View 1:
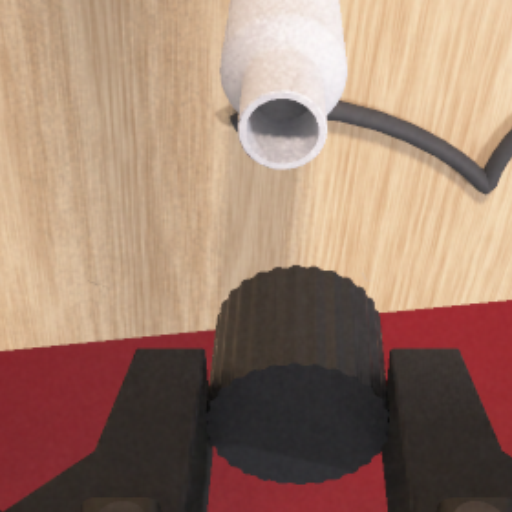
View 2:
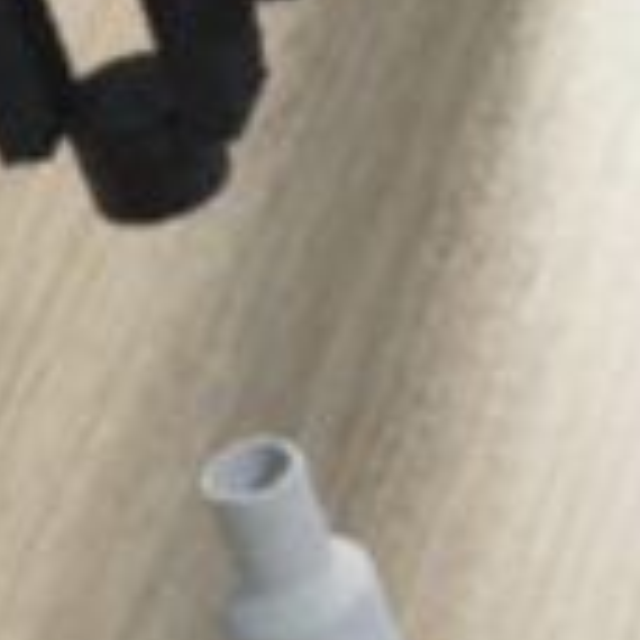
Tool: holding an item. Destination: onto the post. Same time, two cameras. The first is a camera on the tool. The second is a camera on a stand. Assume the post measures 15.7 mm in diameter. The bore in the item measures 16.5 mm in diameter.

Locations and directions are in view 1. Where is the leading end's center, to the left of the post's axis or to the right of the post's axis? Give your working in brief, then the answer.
Leading end at (298, 328), post at (282, 131)
Gap along the axis ≈ 51.2 mm
Pushed straight on, it lands at (296, 132)
Its miss has a component of 14.6 px right
Scale that way ≈ 5.73 px/mm
Offset = 14.6 / 5.73 = 2.5 mm
So: right

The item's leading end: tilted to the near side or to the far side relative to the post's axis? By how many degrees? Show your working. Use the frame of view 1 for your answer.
If it were straight, the item would be seen about 42° from end-on
It's seen about 44° from end-on
Its back end leans 44 - 42 = 2° to the far side, so its leading end points to the near side
So: near side, 2°
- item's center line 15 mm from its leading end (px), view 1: (297, 421)
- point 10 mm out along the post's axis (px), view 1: (281, 161)
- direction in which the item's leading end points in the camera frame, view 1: [0.01, -0.61, 0.79]
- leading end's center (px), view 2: (163, 183)
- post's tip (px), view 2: (249, 469)
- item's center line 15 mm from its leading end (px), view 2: (129, 97)
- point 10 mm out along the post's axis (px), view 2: (230, 416)
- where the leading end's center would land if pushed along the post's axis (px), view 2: (265, 468)

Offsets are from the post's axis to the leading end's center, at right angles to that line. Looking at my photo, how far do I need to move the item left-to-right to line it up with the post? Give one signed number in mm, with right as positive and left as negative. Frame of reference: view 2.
-2.3 mm

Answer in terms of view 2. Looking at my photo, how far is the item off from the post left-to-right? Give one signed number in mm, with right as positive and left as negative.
+2.3 mm
